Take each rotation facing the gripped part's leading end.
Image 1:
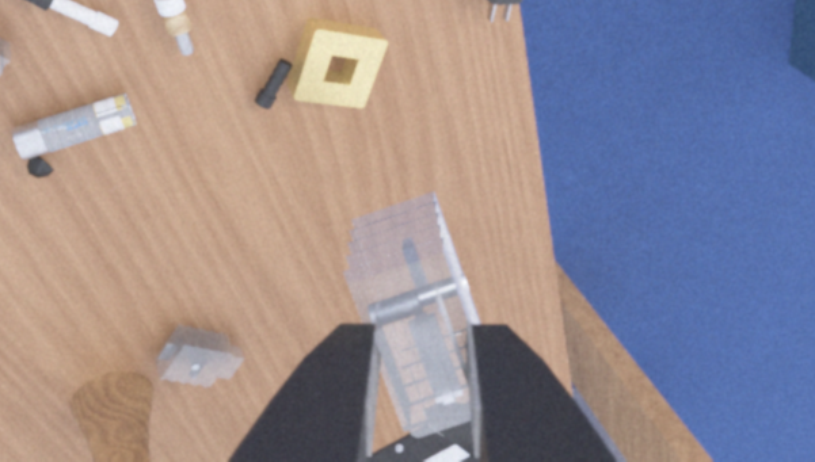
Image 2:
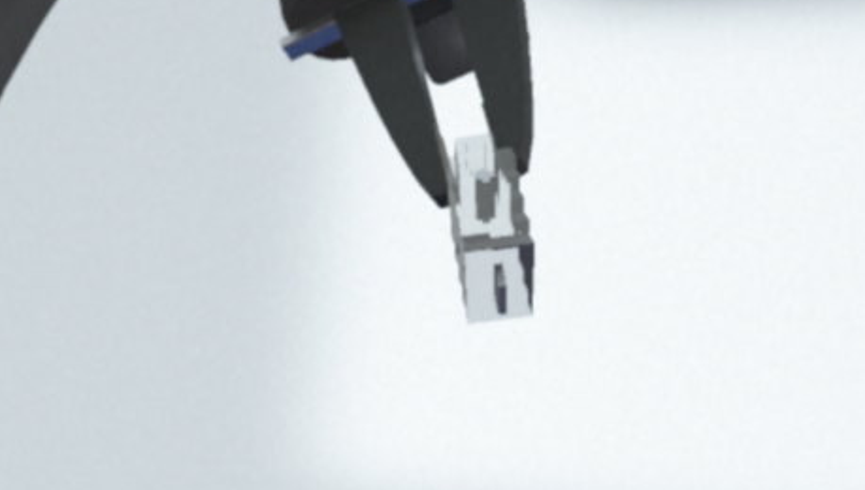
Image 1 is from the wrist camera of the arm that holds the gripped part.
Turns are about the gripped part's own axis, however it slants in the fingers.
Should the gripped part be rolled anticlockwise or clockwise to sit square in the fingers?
anticlockwise

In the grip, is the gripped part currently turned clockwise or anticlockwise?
clockwise
